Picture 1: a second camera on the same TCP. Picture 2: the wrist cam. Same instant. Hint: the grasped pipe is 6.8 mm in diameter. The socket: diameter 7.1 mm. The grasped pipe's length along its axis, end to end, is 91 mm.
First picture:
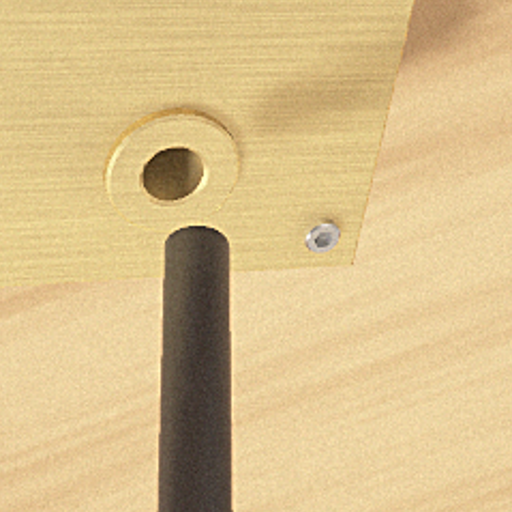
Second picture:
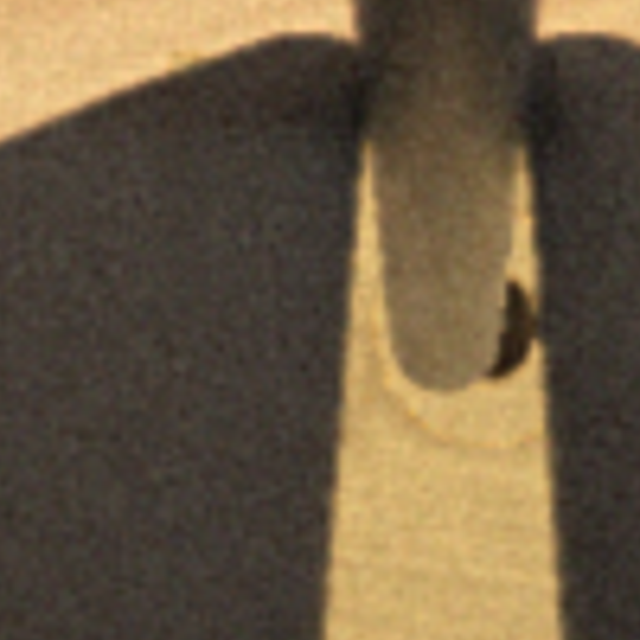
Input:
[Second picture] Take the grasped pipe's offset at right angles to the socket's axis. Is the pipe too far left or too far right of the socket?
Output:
right

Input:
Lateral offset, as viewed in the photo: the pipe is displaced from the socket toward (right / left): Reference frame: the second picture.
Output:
Right

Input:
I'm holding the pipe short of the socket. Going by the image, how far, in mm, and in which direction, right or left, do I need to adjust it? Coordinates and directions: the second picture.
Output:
1 mm, left

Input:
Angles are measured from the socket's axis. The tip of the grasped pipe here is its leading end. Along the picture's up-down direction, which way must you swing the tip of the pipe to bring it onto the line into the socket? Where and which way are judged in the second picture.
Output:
Upward

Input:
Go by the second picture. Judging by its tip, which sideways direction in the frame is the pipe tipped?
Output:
Left
